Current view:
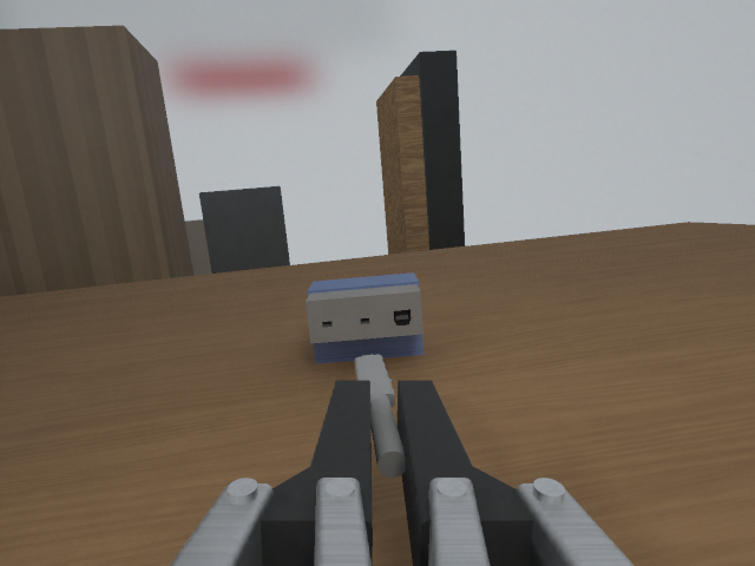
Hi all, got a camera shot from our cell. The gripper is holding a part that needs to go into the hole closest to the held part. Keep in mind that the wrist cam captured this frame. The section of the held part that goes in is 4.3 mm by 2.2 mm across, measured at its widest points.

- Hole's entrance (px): (364, 321)
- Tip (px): (367, 357)
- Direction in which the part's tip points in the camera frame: [-0.07, -0.14, 0.99]
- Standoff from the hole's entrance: 56 mm
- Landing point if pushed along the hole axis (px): (367, 319)
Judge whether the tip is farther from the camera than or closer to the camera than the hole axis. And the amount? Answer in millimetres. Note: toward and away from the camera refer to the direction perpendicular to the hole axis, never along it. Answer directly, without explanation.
1 mm closer
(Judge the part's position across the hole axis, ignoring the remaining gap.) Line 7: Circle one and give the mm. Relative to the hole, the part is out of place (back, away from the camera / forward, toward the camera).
Forward, toward the camera, 1 mm
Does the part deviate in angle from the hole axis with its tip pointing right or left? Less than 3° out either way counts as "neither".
Left
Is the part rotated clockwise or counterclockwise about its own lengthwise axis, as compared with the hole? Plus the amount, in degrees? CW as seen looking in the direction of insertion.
Unclear from this view: probably between 22° clockwise and 12° counterclockwise. I'd look again from closer, or from another side.
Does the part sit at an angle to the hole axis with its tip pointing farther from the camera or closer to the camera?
Farther
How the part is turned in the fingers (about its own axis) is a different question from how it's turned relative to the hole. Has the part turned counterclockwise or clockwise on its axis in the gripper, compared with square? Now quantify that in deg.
Can't tell exactly from this view: somewhere between 15° clockwise and 19° counterclockwise. A closer look or another angle would help.
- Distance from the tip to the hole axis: 2 mm
